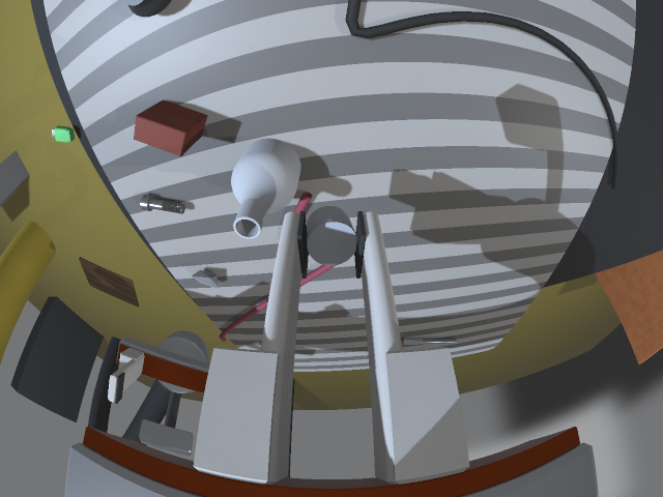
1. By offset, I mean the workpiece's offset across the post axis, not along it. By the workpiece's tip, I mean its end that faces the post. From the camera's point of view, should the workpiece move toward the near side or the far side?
Toward the far side.
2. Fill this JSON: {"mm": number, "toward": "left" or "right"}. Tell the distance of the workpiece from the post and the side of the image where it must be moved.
{"mm": 36.0, "toward": "left"}
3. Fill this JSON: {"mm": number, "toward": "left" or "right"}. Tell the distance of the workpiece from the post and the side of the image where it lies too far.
{"mm": 36.0, "toward": "right"}
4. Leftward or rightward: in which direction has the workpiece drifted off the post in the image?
Rightward
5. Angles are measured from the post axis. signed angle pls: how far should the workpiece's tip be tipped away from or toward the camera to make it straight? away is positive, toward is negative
-14.6°
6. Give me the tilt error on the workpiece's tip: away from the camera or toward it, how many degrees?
Away from the camera, 14.6°
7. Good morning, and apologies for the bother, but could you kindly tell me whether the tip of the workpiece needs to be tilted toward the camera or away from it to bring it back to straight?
Toward
